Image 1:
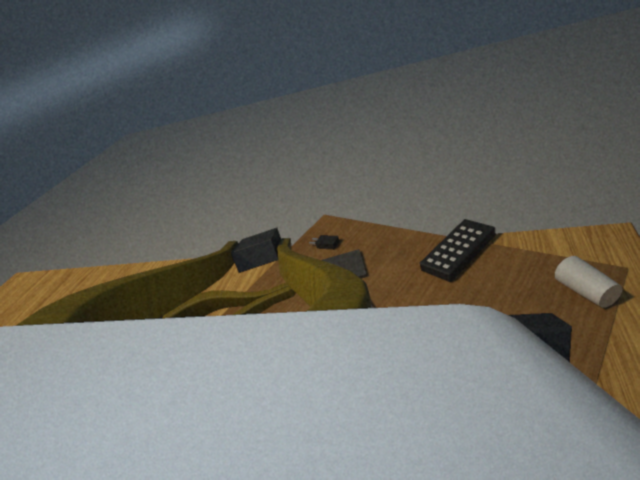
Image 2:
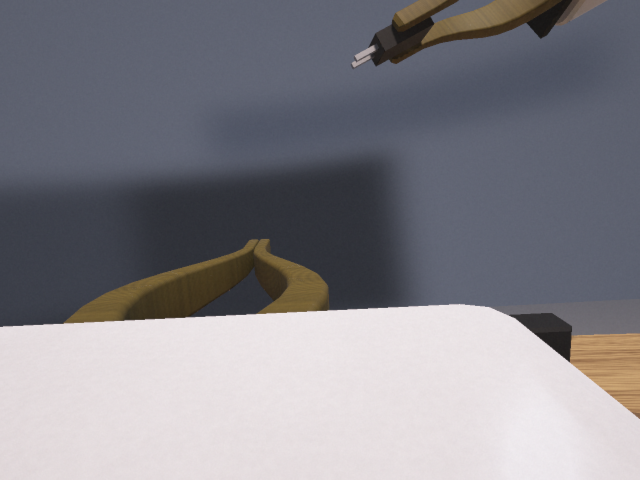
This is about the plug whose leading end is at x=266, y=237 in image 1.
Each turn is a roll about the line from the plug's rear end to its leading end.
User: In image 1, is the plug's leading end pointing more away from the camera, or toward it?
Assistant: Away
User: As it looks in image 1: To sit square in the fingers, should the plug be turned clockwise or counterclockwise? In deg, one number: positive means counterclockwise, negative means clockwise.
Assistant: -15.7
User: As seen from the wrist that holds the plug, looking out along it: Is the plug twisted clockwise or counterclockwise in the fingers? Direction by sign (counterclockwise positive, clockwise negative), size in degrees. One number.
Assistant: 15.7
